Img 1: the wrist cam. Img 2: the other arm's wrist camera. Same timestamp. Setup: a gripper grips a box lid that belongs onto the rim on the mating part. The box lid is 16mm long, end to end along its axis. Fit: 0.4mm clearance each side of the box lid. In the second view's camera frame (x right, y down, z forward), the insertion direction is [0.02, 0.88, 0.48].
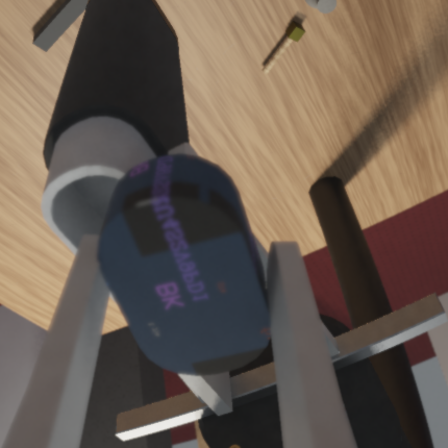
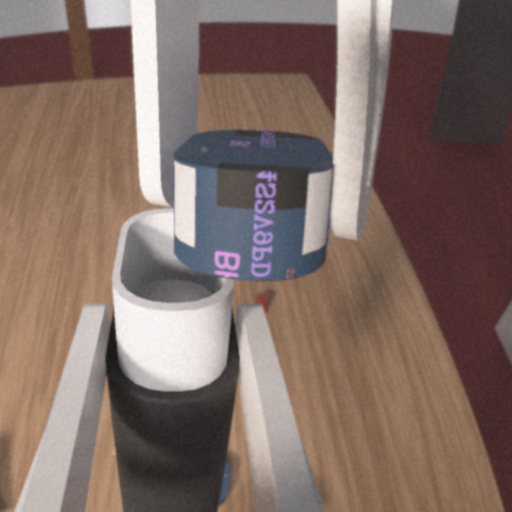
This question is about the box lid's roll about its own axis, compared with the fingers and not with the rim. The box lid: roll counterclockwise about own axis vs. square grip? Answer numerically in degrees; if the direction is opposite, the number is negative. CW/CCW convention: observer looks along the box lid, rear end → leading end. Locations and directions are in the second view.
20

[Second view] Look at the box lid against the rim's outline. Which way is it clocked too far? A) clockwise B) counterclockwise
A

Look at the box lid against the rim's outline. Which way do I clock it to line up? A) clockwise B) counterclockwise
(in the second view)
B

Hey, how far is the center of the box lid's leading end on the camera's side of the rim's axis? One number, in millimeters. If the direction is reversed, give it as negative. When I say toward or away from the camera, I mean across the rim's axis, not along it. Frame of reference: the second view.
3.7

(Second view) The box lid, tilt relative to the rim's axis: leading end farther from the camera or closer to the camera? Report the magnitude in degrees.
closer, 9°

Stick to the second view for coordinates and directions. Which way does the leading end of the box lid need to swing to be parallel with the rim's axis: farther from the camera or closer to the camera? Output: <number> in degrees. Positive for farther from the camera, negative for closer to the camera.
9

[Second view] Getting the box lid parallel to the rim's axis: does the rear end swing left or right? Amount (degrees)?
right, 1°

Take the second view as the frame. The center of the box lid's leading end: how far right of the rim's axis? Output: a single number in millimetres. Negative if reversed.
15.1

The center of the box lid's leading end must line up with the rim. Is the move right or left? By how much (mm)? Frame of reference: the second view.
left, 15.1 mm
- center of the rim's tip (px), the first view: (117, 236)
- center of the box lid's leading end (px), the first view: (190, 246)
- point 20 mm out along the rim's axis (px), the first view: (113, 305)
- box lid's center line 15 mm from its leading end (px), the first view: (188, 293)
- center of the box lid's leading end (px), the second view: (252, 233)
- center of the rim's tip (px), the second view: (173, 251)
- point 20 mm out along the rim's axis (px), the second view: (173, 157)
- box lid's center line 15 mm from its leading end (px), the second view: (255, 153)
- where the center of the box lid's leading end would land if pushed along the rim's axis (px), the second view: (249, 264)
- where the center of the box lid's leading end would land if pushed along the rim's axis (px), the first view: (188, 224)
